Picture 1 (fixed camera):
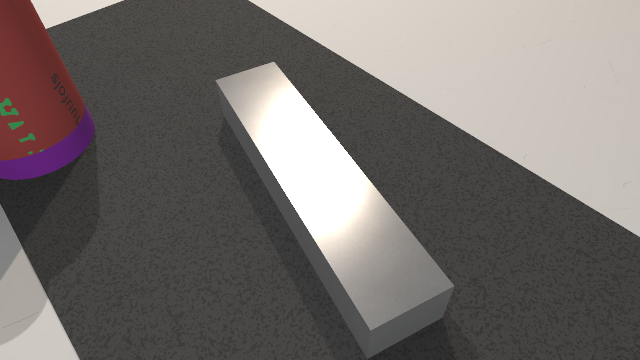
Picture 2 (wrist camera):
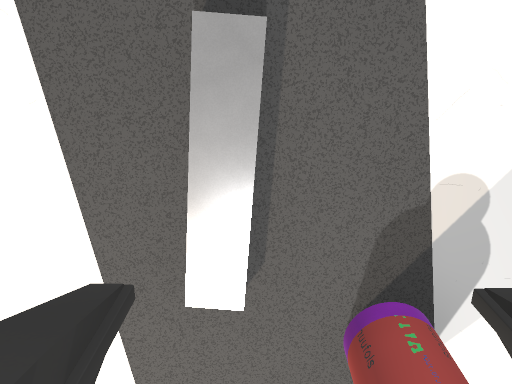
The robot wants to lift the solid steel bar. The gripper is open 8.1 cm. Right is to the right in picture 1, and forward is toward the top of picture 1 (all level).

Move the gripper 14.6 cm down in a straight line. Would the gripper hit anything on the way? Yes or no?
Yes
